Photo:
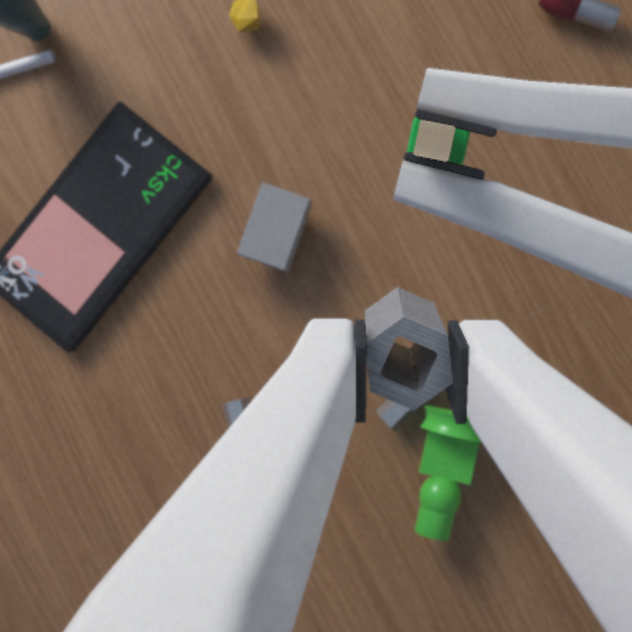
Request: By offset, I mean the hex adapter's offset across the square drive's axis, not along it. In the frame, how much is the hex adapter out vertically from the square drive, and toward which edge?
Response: 33.5 mm, toward the bottom edge
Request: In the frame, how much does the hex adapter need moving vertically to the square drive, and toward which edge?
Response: 33.5 mm, toward the top edge
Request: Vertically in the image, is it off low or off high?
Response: Low
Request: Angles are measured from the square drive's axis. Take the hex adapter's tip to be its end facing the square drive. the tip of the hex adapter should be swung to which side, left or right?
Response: right
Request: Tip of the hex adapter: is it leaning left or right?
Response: Left.
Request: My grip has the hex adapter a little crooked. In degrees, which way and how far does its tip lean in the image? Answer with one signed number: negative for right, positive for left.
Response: 5.0°
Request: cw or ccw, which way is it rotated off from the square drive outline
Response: cw
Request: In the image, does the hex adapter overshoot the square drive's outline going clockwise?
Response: Yes.
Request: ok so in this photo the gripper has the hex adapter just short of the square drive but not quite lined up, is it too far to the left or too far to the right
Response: too far to the left
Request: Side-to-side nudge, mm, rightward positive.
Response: 5.3 mm
